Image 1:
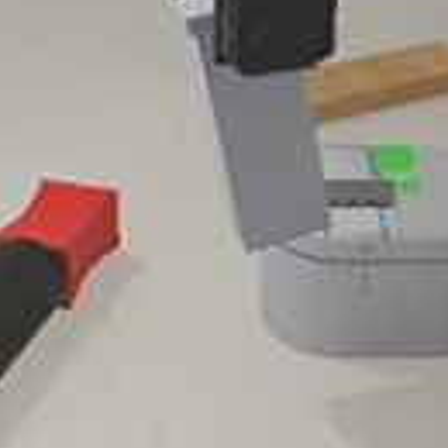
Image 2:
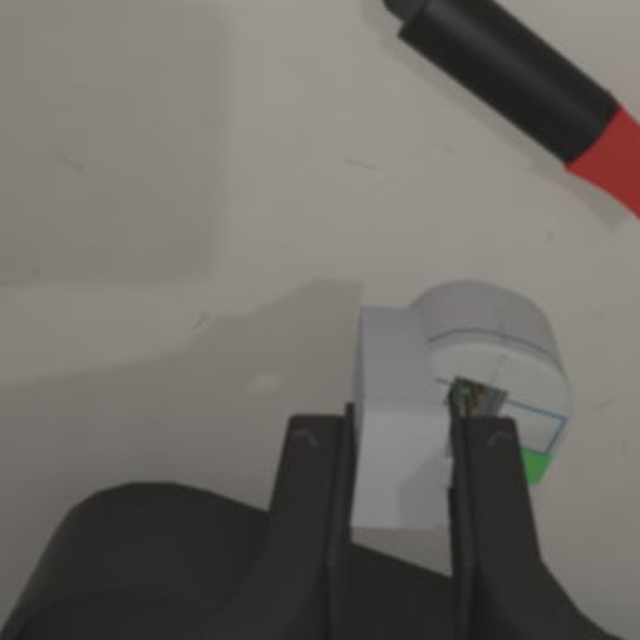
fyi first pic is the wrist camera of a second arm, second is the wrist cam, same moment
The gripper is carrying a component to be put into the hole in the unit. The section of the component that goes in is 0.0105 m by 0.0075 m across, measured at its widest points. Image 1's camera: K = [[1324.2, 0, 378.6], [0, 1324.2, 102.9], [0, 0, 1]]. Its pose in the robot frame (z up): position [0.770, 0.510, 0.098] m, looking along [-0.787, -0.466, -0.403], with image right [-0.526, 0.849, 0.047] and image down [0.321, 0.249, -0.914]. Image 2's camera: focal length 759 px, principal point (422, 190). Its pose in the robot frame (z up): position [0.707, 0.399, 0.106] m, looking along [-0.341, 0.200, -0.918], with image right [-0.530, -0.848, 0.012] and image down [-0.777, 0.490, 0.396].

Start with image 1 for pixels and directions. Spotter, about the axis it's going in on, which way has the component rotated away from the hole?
Counterclockwise

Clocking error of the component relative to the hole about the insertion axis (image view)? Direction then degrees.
CCW 13 deg

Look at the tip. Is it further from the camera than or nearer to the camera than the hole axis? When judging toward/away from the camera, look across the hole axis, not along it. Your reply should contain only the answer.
Nearer

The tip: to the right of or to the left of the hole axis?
Left

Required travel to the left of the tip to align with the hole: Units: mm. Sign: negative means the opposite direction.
-8.6

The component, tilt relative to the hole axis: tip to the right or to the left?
Right

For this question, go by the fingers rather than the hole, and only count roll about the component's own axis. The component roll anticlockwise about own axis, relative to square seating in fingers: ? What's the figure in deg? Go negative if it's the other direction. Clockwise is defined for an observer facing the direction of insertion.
-6

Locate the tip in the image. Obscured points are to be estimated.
(281, 228)

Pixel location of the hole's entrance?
(353, 193)

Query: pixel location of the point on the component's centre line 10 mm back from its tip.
(265, 151)

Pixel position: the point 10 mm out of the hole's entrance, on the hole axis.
(356, 123)

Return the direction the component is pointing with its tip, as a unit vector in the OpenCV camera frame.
[0.15, 0.90, 0.40]

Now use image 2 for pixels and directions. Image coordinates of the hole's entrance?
(468, 413)

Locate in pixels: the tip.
(385, 343)

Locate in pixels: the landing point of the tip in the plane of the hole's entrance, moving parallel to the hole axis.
(386, 327)

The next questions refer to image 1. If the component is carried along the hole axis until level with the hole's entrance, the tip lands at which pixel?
(281, 257)

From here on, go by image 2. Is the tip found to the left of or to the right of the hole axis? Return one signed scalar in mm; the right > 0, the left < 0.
-11.1

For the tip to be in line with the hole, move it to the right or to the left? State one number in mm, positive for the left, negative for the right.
-11.1
